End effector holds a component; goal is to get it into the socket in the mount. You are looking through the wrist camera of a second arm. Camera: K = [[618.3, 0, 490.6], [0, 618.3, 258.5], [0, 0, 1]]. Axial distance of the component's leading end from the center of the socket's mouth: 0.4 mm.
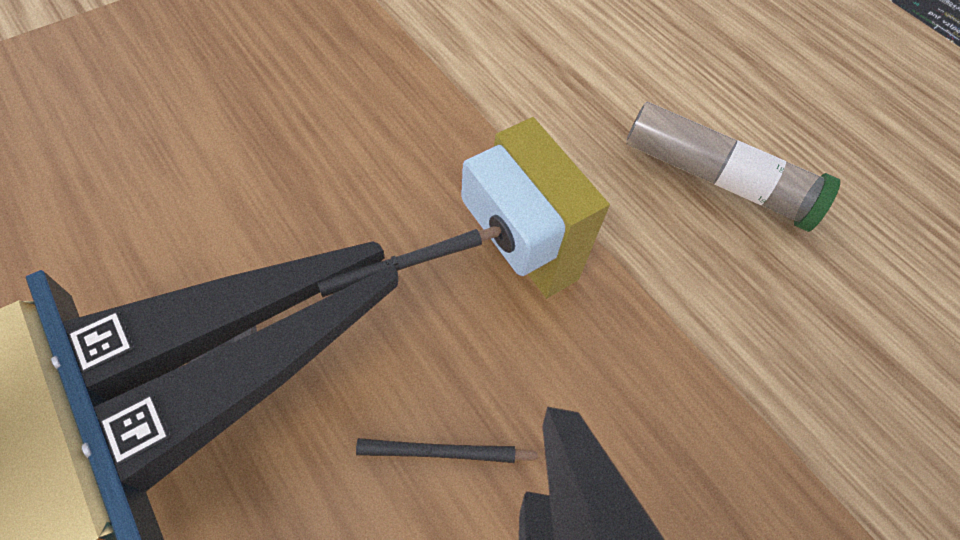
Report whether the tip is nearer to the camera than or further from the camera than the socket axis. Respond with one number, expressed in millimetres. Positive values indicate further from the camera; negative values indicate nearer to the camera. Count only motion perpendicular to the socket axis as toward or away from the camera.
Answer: -4.0
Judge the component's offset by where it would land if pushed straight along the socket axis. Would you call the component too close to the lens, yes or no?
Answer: Yes
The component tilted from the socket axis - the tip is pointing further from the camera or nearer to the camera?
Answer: nearer
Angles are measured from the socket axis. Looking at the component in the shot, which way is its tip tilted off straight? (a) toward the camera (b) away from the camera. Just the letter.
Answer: a
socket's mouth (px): (499, 235)
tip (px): (499, 230)
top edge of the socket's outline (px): (497, 230)
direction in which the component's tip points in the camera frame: [0.91, -0.31, 0.28]
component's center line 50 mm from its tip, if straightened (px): (395, 285)
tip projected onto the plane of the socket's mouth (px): (500, 229)
